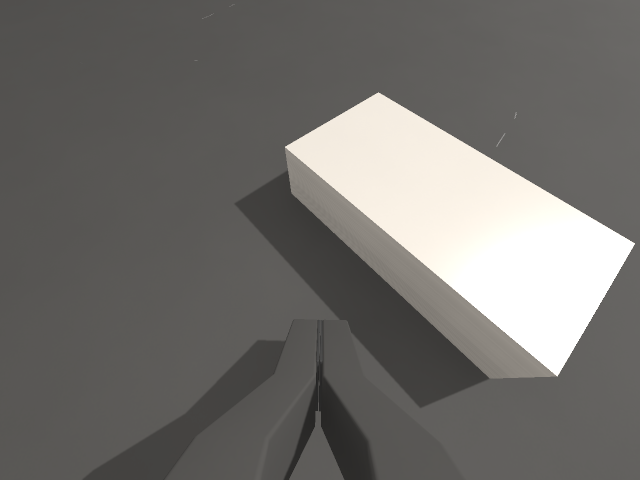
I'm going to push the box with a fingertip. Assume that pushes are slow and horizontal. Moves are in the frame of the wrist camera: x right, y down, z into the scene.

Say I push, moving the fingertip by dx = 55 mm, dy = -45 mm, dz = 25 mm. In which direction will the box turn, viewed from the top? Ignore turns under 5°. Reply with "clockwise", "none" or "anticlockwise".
anticlockwise
